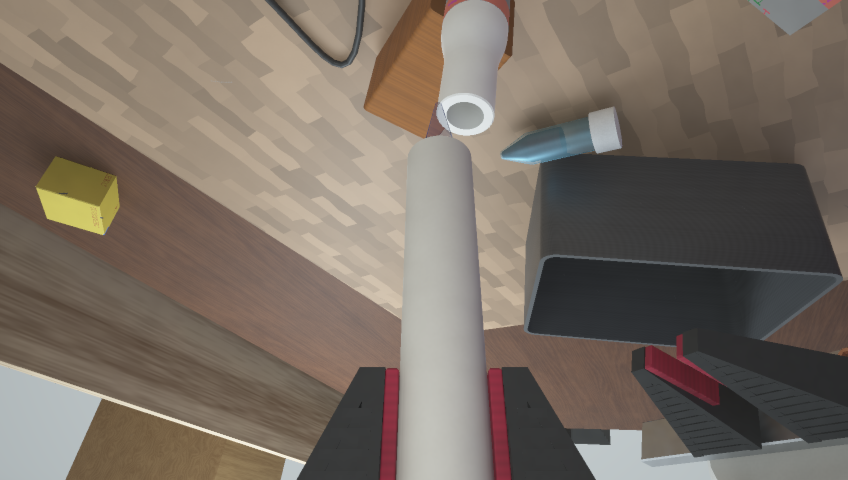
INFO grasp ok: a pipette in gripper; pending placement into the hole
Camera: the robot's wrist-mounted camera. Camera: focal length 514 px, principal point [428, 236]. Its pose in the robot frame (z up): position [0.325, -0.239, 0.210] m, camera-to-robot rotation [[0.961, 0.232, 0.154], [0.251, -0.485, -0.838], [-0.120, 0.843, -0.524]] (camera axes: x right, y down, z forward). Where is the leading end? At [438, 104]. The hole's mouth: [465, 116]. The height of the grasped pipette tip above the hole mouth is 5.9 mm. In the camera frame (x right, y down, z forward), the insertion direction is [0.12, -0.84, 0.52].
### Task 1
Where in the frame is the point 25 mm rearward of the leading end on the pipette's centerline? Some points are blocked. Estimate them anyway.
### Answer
[439, 173]
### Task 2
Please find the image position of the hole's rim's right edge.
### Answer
[483, 118]
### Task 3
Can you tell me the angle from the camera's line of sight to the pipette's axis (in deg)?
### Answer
38.4°
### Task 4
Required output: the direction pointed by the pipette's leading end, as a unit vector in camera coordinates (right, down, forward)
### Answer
[0.00, -0.80, 0.61]
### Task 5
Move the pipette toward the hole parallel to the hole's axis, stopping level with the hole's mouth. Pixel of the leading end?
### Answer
[440, 89]
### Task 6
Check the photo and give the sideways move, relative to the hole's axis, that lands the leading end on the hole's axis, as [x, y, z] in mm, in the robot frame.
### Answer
[9.1, -7.0, 0.0]
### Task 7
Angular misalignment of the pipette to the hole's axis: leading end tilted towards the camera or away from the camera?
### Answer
Away
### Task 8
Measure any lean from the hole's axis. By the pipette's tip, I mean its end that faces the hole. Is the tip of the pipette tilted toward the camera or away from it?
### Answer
away
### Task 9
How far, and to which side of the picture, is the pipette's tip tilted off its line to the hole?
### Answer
6.5° to the left
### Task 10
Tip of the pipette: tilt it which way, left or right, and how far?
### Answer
6.5° to the right
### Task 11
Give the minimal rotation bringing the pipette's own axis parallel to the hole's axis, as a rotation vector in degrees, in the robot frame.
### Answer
[7, -5, 0]
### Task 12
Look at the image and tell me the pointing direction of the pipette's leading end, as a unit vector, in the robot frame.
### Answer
[-0.09, -0.12, -0.99]
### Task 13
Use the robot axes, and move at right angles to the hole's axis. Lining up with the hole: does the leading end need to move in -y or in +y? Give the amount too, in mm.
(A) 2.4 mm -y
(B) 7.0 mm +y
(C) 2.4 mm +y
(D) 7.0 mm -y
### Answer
D
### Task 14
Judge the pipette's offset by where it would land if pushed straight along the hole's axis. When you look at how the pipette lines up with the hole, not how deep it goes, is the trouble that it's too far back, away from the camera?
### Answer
No
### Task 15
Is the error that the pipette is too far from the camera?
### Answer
No
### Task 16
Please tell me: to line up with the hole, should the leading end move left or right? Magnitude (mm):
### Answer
Right, 7.6 mm
